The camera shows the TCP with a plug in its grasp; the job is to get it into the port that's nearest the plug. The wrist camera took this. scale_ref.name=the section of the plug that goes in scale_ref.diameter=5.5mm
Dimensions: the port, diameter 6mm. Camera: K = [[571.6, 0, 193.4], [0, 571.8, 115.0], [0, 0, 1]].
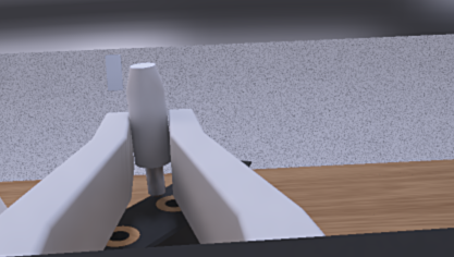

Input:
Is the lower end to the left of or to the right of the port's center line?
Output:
left
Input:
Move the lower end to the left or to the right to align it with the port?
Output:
right
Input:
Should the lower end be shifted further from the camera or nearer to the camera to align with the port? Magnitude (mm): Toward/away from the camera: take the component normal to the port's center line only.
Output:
nearer, 3.7 mm
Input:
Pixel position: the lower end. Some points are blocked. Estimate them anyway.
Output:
(157, 194)
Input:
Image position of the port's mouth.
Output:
(174, 203)
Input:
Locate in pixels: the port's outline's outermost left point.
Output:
(164, 203)
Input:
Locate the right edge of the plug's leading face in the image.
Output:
(163, 193)
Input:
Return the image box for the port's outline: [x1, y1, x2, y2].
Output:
[164, 199, 184, 207]
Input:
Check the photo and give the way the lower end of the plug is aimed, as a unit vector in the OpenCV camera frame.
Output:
[0.09, 0.96, 0.28]
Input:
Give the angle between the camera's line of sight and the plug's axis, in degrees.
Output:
66°
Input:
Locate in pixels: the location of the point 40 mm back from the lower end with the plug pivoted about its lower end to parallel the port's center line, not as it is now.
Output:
(149, 68)
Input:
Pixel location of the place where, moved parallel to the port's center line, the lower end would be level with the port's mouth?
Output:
(157, 199)
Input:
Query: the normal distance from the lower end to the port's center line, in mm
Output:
6.4 mm
